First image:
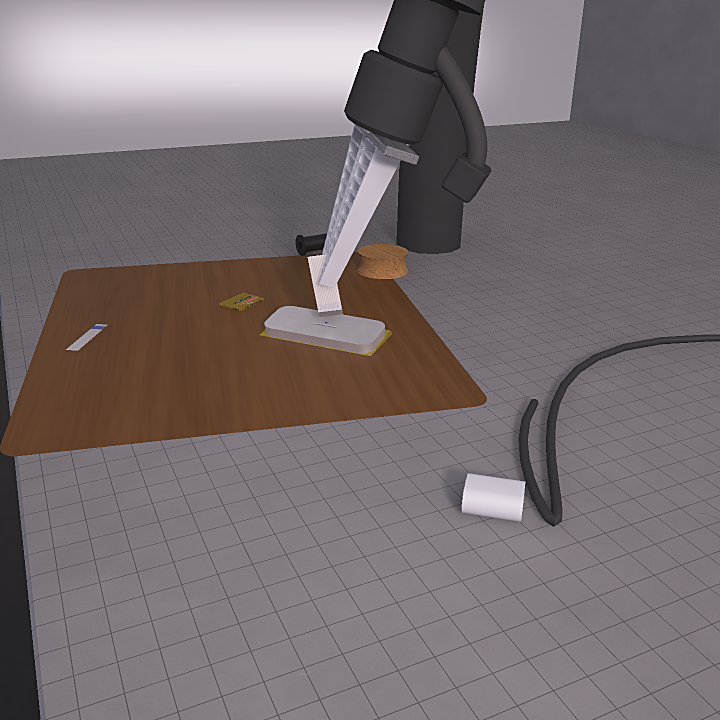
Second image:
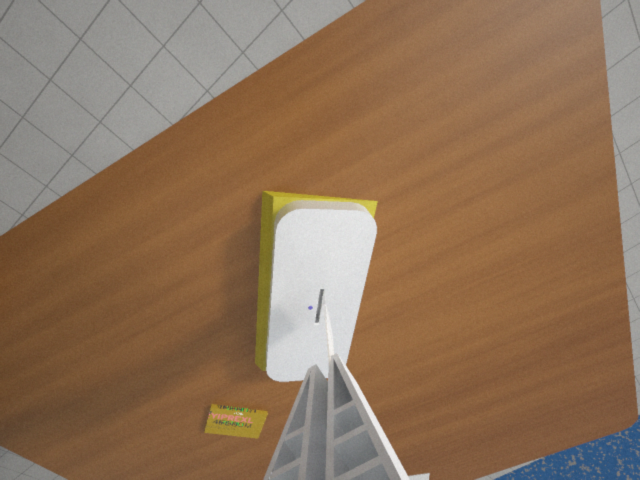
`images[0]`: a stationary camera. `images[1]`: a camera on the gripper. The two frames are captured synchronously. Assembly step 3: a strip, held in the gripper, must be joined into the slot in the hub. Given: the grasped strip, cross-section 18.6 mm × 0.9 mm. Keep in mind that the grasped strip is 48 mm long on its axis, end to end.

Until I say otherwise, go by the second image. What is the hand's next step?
Tilt the strip's tail end 9° right and 8° toward the camera, pivoting on its tip. Turn it 17° clockwise, as seen from its tail end. Shift the strip 2.6 mm left and 6.5 mm away from the camera. Then guide it straight in.

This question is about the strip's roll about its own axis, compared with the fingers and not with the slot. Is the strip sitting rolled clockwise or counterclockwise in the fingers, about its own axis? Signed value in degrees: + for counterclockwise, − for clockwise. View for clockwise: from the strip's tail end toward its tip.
-19
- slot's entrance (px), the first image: [323, 325]
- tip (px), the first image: [331, 315]
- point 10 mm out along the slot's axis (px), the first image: [323, 313]
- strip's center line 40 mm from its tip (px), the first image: [321, 266]
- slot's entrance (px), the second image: [319, 307]
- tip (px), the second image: [327, 310]
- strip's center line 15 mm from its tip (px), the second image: [330, 344]
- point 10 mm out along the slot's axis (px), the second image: [323, 323]
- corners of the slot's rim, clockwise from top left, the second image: [320, 289], [324, 289], [318, 323], [314, 323]
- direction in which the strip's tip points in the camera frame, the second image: [-0.06, -0.63, 0.77]
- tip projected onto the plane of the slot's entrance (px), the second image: [322, 294]
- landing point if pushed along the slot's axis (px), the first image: [331, 326]
